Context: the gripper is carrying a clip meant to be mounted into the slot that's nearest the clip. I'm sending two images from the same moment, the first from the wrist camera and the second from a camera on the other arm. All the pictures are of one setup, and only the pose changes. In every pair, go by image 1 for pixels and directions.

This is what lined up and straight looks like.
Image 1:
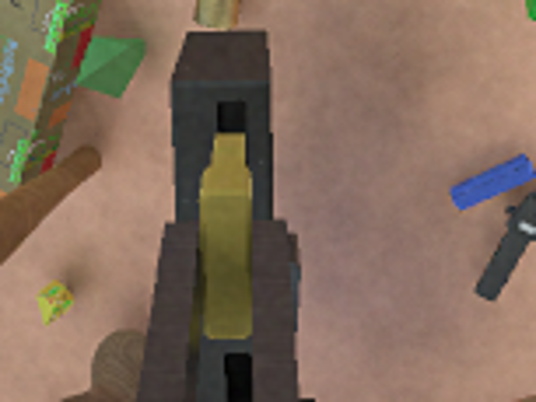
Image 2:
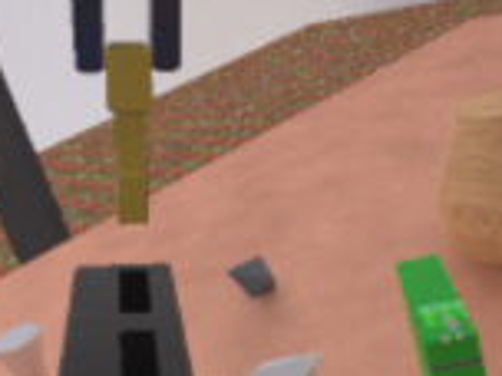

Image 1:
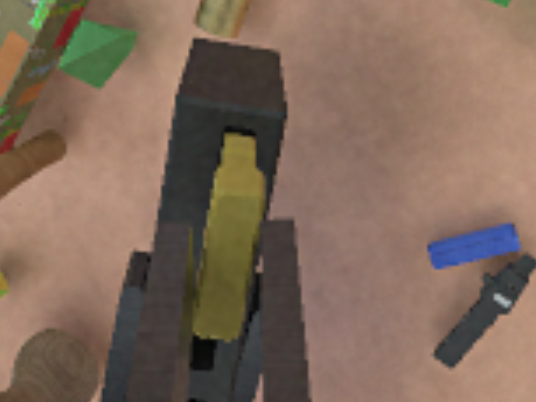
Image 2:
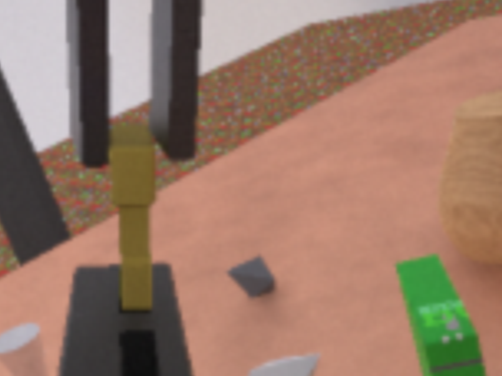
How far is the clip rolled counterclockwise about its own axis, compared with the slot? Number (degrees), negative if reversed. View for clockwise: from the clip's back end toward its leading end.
0
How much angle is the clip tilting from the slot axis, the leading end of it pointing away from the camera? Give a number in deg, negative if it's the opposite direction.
0
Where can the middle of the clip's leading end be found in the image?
(231, 185)
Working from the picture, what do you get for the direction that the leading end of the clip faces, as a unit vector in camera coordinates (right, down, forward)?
[-0.03, -0.26, 0.96]

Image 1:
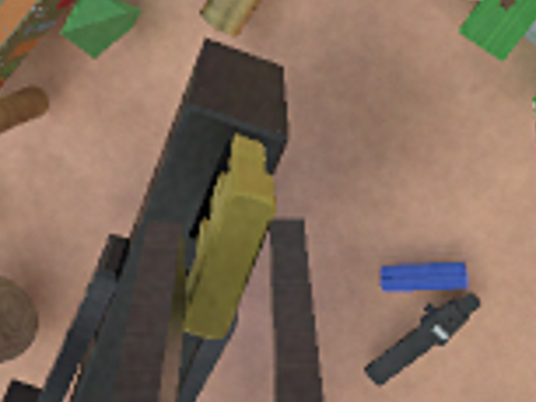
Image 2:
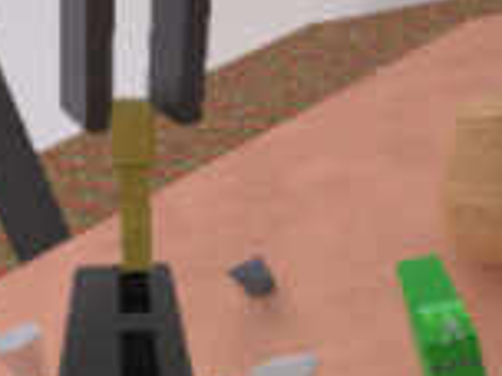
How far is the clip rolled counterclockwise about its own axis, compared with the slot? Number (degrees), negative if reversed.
1
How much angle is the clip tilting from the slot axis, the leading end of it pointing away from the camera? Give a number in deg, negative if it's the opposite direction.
3
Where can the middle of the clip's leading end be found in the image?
(231, 186)
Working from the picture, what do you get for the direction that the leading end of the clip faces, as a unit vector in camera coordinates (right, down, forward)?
[-0.03, -0.25, 0.97]
